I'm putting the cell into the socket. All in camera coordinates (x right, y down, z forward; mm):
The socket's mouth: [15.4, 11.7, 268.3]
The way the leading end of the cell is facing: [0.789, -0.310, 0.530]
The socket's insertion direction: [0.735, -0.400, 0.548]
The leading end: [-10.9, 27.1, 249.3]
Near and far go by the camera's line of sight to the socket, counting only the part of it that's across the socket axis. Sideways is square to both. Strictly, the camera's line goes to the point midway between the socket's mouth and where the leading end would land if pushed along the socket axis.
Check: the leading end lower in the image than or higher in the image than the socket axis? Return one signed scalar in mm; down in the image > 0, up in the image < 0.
0.9

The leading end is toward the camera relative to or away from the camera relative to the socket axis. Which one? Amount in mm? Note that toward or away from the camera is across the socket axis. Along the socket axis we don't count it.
Away, 0.8 mm

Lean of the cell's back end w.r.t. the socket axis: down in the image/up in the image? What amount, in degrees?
Up, 6°
